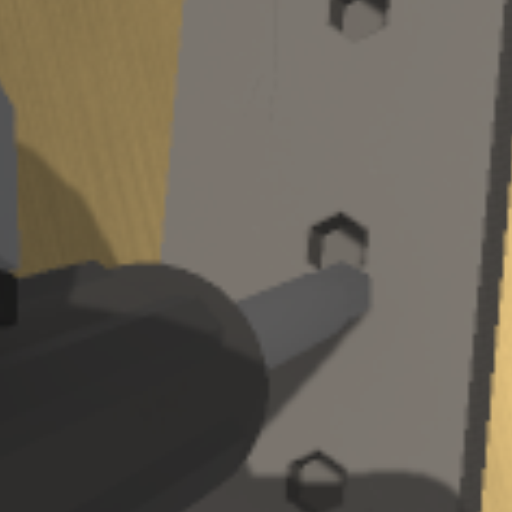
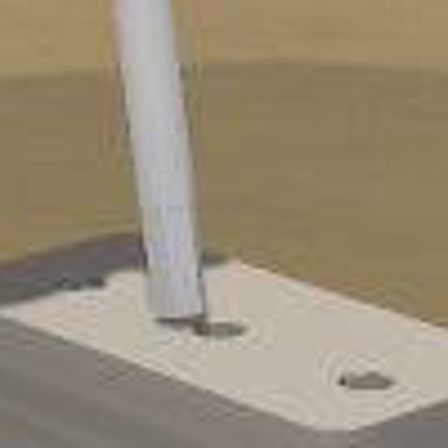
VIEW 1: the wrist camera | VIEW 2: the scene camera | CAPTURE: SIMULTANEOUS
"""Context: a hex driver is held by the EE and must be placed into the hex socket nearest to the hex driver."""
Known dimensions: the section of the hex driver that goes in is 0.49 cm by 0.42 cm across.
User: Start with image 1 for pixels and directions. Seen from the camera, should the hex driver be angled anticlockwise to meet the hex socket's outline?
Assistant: No
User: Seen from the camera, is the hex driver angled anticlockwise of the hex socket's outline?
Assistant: Yes
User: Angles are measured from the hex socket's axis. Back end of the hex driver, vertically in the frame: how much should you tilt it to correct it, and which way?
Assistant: 11°, up
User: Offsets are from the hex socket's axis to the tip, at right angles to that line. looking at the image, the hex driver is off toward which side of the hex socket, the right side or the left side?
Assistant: the right side
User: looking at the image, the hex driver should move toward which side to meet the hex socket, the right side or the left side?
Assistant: the left side
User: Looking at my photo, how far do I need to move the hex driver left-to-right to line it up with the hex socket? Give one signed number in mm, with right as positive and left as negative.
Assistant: -0.7 mm
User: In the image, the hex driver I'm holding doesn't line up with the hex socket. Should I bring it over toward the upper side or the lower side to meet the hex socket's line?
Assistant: upper
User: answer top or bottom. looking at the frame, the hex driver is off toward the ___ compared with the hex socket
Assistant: bottom
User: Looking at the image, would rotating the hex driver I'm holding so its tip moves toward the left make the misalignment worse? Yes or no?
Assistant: No
